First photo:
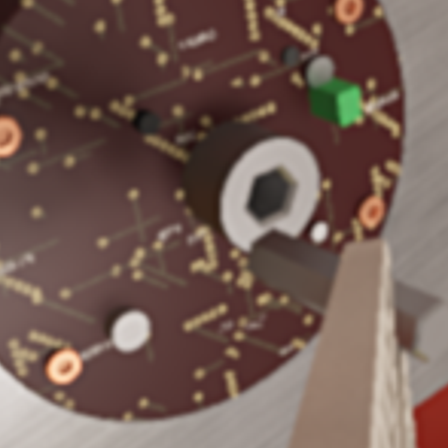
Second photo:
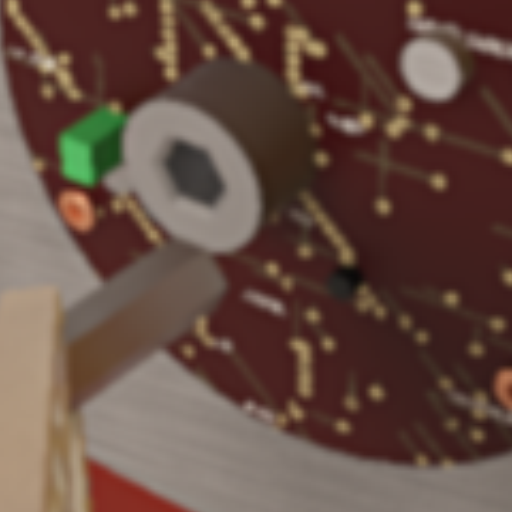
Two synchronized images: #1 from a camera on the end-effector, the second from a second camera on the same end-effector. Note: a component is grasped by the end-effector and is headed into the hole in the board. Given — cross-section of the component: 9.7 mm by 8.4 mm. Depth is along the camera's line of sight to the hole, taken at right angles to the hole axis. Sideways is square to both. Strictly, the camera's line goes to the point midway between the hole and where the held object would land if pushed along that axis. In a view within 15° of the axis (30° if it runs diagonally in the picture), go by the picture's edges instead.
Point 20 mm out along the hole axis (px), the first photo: (347,234)
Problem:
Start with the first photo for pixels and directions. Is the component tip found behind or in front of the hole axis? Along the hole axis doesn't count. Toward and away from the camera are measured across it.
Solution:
In front
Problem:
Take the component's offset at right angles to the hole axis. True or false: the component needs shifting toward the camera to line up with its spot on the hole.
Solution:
False
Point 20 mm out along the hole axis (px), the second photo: (81,260)
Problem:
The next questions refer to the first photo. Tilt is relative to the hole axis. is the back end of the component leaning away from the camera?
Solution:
yes
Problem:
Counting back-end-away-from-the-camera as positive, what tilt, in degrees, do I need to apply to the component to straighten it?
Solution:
-3.3 degrees
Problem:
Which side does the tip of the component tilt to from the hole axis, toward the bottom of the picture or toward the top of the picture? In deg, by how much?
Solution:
3.2° down
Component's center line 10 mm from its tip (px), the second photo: (135,314)
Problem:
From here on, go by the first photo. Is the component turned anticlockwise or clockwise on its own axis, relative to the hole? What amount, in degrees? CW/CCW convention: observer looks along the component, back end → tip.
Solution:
5.1° anticlockwise
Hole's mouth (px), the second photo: (189,177)
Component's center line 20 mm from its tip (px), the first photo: (356,296)
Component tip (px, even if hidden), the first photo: (265,254)
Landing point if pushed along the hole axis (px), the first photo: (214,224)
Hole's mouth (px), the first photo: (271,196)
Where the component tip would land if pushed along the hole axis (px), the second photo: (272,208)
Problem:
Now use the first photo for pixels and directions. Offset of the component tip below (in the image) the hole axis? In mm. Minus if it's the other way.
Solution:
9
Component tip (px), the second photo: (198,270)
